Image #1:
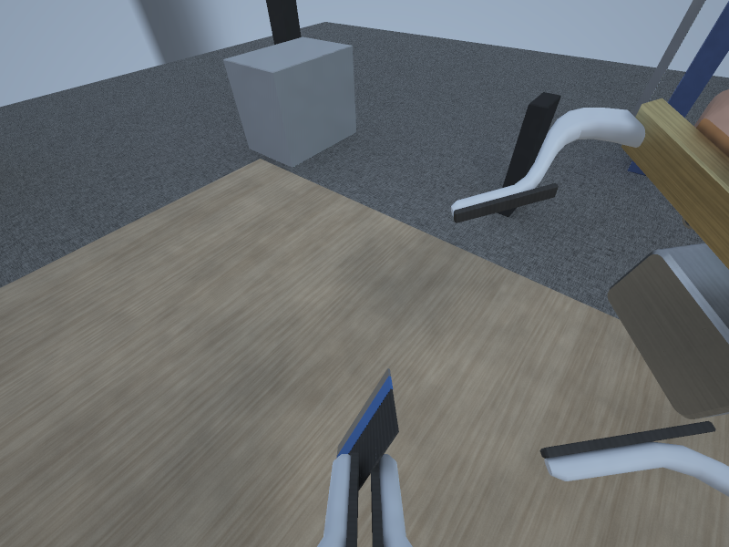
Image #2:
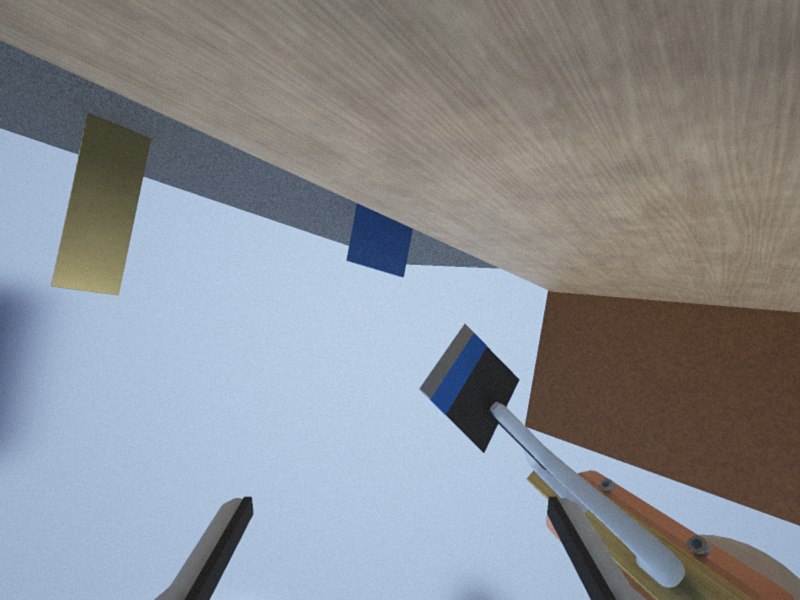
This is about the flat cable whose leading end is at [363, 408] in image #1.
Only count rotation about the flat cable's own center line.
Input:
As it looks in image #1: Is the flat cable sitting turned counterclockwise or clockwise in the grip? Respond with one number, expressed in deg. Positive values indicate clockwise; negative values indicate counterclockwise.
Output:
30
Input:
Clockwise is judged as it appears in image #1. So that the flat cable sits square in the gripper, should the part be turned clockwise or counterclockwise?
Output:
Counterclockwise
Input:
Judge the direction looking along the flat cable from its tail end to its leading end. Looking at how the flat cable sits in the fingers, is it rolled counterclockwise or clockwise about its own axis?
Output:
Clockwise
